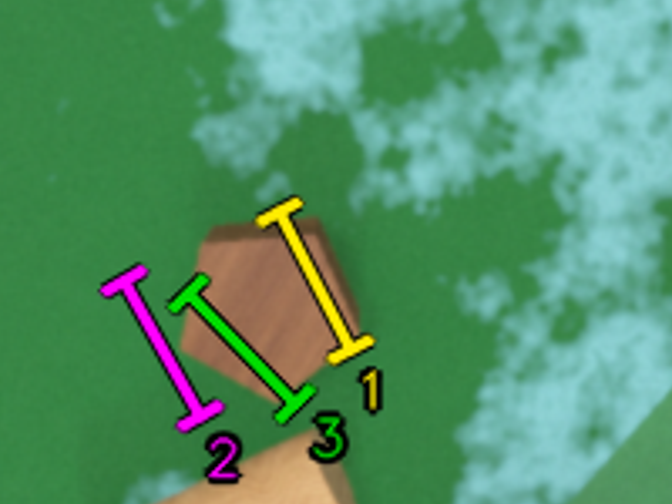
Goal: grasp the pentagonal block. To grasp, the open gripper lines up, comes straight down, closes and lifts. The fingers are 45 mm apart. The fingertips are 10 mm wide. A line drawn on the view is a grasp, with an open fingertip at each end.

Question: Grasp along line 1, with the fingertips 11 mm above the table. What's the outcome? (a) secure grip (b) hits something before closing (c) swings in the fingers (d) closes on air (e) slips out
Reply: a
